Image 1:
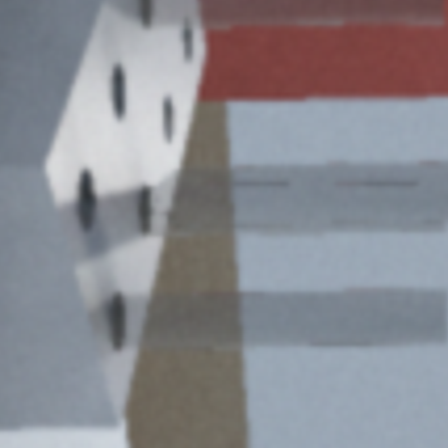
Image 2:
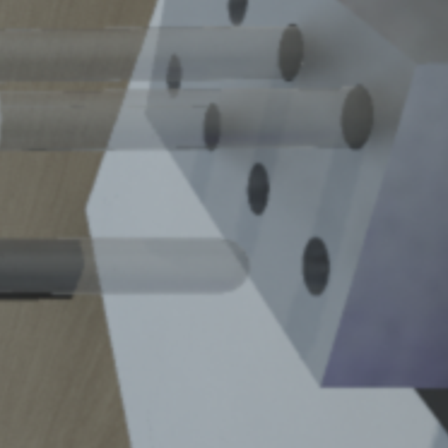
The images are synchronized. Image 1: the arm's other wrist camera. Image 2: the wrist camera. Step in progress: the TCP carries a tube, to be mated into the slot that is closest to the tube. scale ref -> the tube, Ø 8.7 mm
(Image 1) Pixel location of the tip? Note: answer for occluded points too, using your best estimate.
[158, 197]

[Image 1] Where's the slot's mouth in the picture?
[86, 199]

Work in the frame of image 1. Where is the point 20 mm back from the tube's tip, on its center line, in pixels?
[295, 194]

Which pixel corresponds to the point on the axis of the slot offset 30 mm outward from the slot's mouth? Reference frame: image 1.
[292, 196]

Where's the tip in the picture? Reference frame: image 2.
[247, 266]

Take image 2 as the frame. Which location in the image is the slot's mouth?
[315, 266]

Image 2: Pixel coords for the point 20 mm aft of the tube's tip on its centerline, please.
[119, 265]

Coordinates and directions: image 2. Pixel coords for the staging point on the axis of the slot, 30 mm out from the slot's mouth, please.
[123, 267]

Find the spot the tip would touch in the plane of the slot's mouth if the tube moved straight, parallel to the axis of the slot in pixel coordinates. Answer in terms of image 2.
[315, 265]

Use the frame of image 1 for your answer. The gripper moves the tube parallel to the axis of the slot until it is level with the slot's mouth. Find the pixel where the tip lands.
[86, 199]

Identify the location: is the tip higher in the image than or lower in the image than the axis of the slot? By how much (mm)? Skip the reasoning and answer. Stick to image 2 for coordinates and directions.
0.1 mm higher

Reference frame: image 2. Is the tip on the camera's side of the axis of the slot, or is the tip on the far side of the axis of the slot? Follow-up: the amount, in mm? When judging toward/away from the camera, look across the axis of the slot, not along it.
0.1 mm to the far side

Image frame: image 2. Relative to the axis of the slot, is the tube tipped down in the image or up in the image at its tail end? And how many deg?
0°
